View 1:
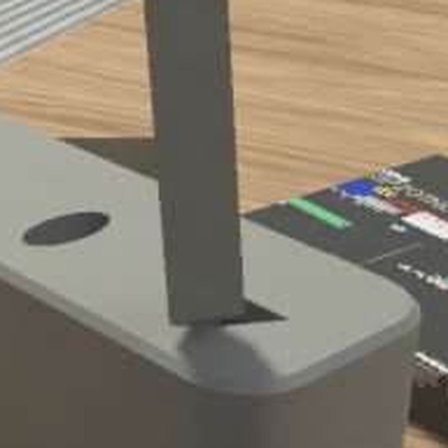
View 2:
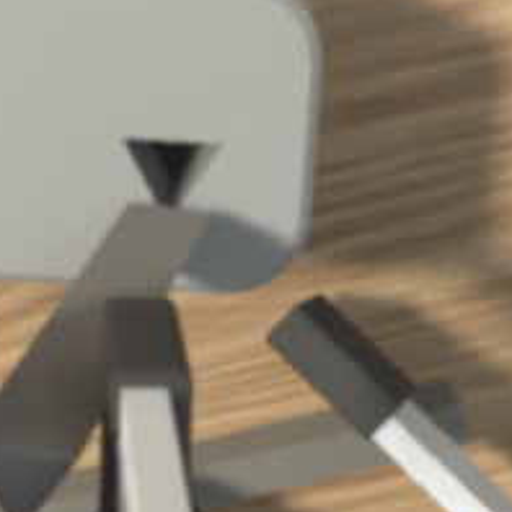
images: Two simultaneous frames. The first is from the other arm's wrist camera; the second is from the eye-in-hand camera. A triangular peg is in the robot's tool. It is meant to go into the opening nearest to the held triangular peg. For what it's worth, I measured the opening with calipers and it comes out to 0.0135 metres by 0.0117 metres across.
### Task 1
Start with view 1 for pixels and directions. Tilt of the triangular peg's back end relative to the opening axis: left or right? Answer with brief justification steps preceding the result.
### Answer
Tip at [202, 316]
30 mm back along its center line: [188, 107]
If it were straight, that would be at [211, 114]
The difference has a component of 24.0 px left
At about 7.58 px/mm, that's 24.0 / 7.58 = 3.2 mm
Its back end leans asin(3.2 / 30) = 6° that way, so its tip points right
=> Left

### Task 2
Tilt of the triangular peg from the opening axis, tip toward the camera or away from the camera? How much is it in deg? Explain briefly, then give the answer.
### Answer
If it were straight, the triangular peg would be seen about 62° from end-on
It's seen about 68° from end-on
Its back end leans 68 - 62 = 6° away from the camera, so its tip points toward the camera
=> 6° toward

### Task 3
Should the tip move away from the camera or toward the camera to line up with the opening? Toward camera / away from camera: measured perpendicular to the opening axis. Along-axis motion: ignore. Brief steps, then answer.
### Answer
View 1: tip at [202, 316], opening at [237, 311]
View 2: tip at [168, 228], opening at [170, 169]
Let g be the gap along the axis, d the offset away from view 1's camera, and s the offset to the right in view 1
s ≈ -5.0 mm
In view 1 it looks -0.9 mm out along the axis: 0.88 g + 0.47 d + 0.01 s = -0.9
In view 2 it looks 7.8 mm out along the axis: 0.26 g - 0.71 d - 0.66 s = 7.8
Solving: g = 2.0 mm, d = -5.6 mm
=> Away
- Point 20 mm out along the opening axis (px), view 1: [245, 184]
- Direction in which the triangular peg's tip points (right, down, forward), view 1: [0.11, 0.90, 0.43]
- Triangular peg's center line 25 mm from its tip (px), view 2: [134, 285]
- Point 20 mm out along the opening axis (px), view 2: [168, 211]
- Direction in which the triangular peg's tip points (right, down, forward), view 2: [0.21, -0.22, 0.95]
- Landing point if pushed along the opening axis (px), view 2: [169, 223]
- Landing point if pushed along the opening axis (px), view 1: [202, 328]

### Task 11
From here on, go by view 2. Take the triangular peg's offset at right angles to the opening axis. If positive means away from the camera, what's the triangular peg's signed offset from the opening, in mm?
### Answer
+7.5 mm
